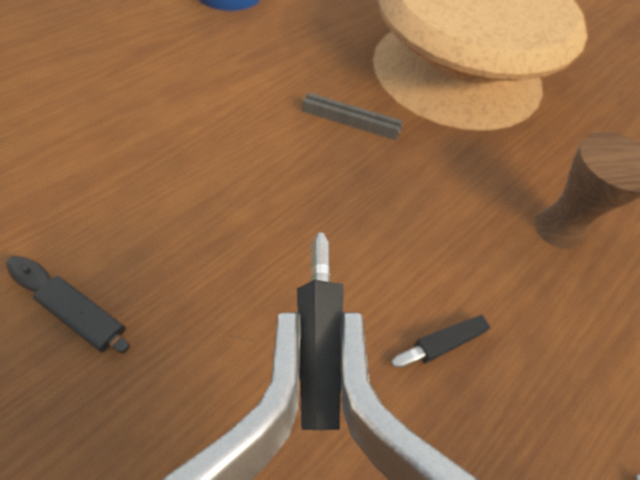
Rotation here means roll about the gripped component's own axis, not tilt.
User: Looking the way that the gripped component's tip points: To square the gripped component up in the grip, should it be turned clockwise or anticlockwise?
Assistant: Anticlockwise

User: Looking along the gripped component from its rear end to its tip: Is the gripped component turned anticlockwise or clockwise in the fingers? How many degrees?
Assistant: 31° clockwise

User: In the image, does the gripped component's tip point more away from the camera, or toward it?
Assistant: Away
